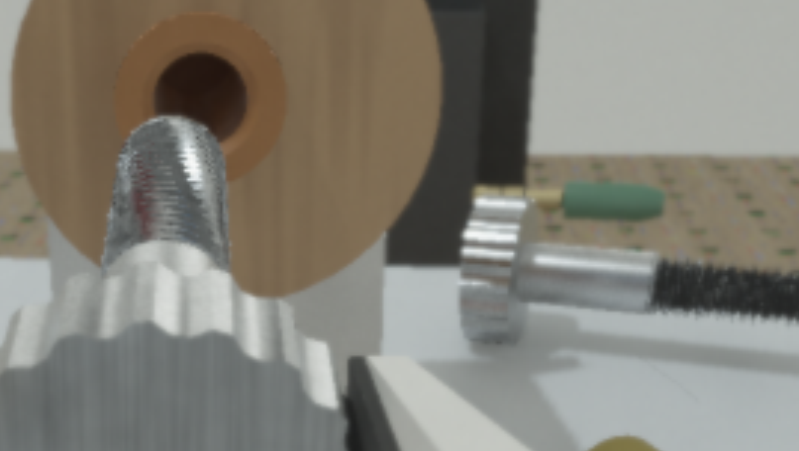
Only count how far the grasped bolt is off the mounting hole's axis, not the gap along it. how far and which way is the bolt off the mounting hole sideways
5.7 mm left

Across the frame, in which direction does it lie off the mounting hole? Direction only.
left

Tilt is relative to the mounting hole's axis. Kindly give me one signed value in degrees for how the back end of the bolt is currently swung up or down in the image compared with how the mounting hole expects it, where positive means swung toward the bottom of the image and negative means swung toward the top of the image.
+7°

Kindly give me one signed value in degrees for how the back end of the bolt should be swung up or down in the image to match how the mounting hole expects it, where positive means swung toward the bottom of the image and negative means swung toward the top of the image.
-7°
